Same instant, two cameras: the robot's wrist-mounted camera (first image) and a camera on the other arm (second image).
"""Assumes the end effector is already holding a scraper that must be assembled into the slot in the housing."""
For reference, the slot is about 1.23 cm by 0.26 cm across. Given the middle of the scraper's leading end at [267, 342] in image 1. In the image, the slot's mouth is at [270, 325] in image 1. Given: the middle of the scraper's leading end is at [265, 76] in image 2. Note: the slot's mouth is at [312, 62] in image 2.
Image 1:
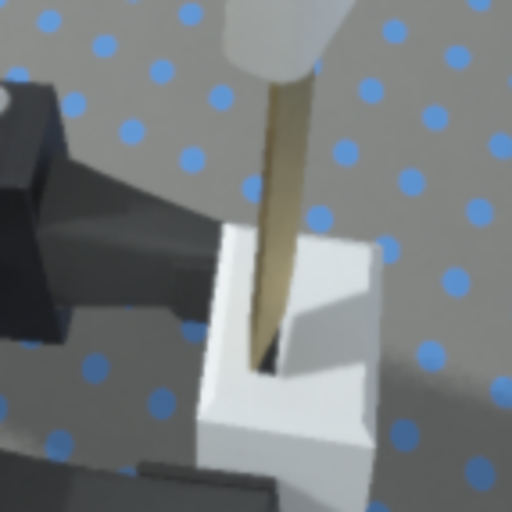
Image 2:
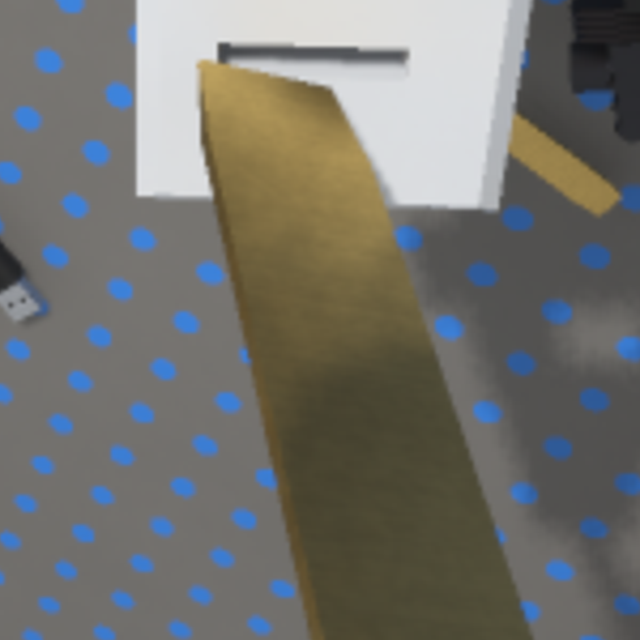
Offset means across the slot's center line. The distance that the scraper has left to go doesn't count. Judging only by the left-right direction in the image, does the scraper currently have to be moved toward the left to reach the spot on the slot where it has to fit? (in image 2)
No
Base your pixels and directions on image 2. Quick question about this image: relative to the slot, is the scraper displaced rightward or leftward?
It's displaced leftward.
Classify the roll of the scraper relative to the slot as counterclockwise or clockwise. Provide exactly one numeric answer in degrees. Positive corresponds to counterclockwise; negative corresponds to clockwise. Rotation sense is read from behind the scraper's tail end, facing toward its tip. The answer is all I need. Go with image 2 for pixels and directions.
-20
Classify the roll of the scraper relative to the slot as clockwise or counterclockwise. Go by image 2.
Clockwise
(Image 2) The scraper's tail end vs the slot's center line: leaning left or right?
Right
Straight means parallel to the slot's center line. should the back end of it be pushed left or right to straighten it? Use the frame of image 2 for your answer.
left
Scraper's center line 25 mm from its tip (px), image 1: [282, 190]
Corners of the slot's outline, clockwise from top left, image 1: [265, 276], [286, 279], [276, 377], [255, 373]
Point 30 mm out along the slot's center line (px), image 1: [279, 182]
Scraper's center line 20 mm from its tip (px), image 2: [327, 296]
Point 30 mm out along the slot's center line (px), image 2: [323, 408]
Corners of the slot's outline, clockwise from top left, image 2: [218, 43], [409, 49], [405, 81], [217, 75]
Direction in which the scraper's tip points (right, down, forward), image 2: [-0.11, -0.61, 0.79]
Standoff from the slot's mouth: 1.8 mm
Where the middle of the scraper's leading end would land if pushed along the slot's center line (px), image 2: [265, 59]
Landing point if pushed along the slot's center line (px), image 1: [267, 349]
